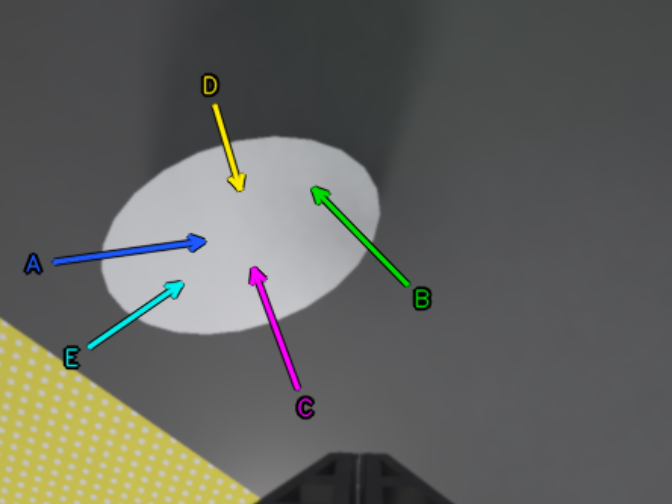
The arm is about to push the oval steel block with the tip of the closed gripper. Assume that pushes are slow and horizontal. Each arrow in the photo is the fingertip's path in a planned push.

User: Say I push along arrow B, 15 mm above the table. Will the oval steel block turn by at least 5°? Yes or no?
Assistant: Yes
